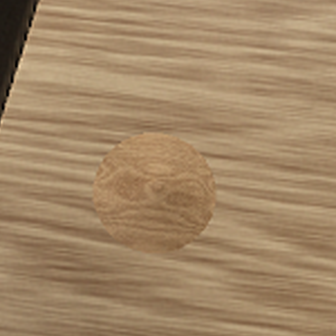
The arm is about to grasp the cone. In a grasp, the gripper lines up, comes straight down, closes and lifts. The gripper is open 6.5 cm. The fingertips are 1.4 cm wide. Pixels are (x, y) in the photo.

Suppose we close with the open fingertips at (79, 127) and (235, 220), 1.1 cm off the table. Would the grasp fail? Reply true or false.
true
